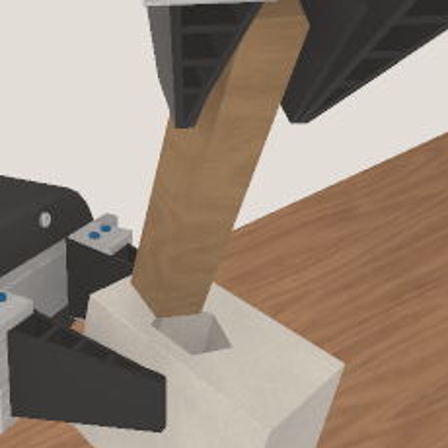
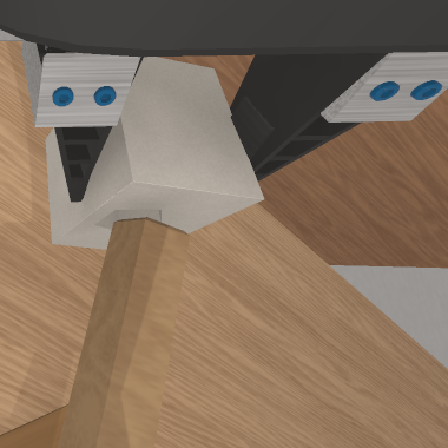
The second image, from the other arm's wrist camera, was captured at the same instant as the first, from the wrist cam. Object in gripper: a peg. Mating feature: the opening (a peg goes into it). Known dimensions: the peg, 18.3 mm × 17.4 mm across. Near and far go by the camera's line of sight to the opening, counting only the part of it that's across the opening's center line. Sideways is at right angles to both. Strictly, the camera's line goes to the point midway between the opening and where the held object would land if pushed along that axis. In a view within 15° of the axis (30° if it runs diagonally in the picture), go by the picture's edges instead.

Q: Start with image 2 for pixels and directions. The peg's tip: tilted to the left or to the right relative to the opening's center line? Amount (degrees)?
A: Right, 20 deg

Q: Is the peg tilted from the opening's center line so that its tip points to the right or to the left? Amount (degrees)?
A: Right, 20 deg

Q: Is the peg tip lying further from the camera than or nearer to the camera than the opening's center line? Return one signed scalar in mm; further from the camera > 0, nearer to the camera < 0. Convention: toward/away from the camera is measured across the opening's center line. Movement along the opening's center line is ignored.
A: -7

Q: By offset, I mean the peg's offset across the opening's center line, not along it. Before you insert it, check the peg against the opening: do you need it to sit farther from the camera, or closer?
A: Farther

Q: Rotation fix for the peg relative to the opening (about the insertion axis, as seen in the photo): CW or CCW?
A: CCW

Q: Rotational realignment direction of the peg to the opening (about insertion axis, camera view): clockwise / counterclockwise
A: counterclockwise
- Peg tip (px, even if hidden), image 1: (166, 291)
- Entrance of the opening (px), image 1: (190, 327)
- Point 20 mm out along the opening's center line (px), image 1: (206, 261)
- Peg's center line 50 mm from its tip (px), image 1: (208, 156)
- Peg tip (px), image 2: (152, 228)
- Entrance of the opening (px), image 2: (130, 220)
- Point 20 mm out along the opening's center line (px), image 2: (142, 292)
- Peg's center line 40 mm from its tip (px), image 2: (117, 392)
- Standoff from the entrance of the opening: 5 mm
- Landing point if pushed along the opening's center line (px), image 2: (148, 210)
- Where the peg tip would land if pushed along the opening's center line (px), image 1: (163, 307)

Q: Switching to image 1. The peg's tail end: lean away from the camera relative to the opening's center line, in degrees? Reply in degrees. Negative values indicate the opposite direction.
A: -20

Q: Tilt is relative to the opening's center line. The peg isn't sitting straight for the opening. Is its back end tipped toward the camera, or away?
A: Toward
